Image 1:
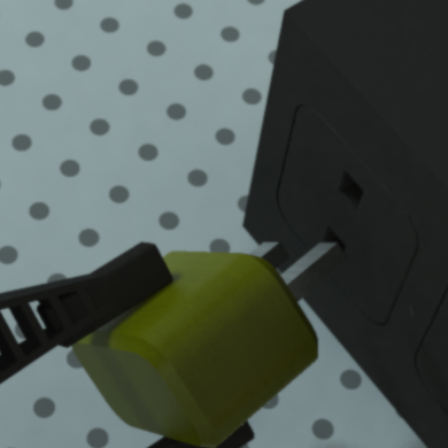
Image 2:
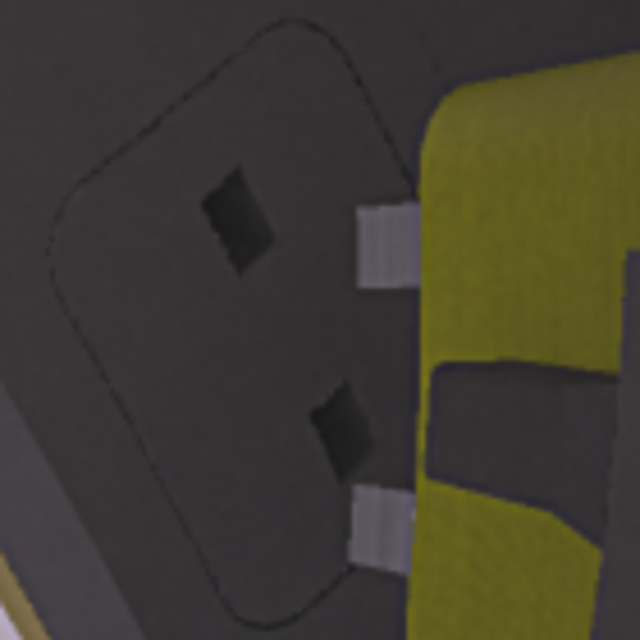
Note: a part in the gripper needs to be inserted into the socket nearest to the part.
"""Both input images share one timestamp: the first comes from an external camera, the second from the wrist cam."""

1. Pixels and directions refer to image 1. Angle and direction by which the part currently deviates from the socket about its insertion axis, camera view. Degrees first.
35.3° clockwise

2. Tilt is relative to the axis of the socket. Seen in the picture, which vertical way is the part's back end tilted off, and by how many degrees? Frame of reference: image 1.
Down, 6.2°

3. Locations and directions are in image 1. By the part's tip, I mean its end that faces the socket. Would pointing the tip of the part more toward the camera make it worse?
No

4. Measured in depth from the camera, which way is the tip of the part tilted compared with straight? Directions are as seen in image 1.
Away from the camera

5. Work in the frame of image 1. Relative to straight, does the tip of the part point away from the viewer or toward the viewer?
away

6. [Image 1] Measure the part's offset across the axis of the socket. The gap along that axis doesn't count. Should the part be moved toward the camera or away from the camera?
toward the camera

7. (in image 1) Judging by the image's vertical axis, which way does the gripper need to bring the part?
Up
